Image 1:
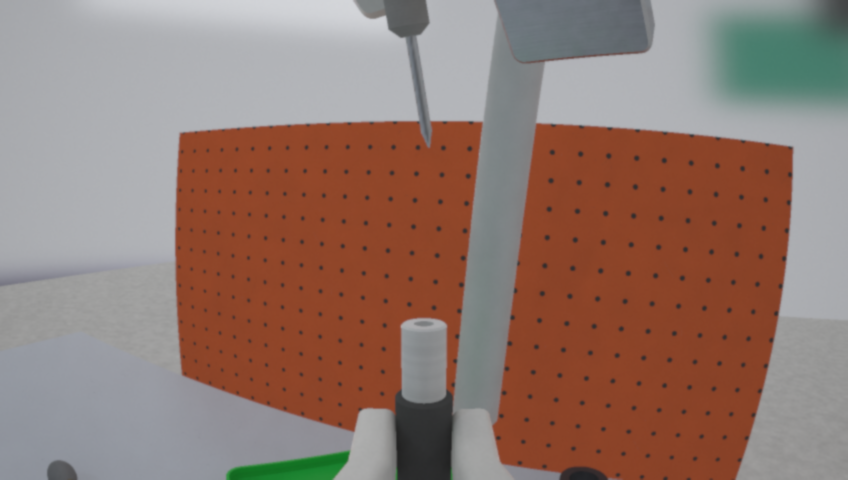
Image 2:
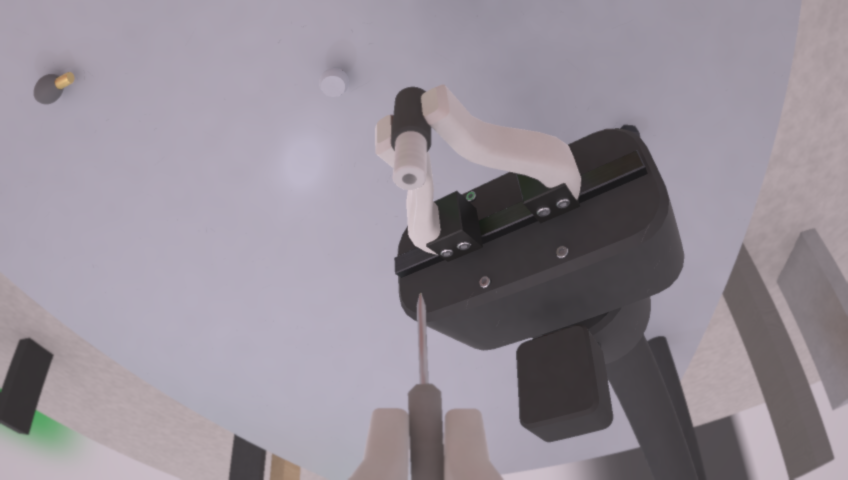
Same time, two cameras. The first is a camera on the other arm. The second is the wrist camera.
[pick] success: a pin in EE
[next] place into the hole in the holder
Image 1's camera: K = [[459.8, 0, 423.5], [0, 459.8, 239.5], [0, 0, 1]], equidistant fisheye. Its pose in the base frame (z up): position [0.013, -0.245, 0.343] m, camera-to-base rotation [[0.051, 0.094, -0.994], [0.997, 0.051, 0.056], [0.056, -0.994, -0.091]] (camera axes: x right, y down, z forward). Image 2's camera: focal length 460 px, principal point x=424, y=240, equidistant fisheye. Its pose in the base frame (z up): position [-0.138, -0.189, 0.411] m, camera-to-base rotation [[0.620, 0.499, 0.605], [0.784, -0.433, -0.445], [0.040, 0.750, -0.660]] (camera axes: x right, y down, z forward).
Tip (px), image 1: x=429, y=147
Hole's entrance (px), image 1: x=423, y=323
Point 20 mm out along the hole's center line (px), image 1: x=423, y=222
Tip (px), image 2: x=420, y=293
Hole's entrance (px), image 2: x=409, y=179
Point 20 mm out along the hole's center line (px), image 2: x=406, y=236
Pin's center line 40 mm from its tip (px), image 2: x=427, y=473
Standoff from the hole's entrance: 33.8 mm
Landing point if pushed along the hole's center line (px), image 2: x=422, y=188
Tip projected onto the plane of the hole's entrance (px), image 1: x=428, y=330
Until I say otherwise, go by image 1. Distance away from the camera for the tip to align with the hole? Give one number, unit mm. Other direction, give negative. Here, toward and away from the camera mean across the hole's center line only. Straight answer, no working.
4.7
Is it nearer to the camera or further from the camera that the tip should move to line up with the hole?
Further
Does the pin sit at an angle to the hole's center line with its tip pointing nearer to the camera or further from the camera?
Further
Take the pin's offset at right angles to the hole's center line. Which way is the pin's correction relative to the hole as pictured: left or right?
Left
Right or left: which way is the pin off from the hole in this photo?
It's off to the right.
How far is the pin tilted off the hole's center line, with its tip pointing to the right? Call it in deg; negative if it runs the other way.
9.0
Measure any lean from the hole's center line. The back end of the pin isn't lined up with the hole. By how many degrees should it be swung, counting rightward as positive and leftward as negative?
+9.0°
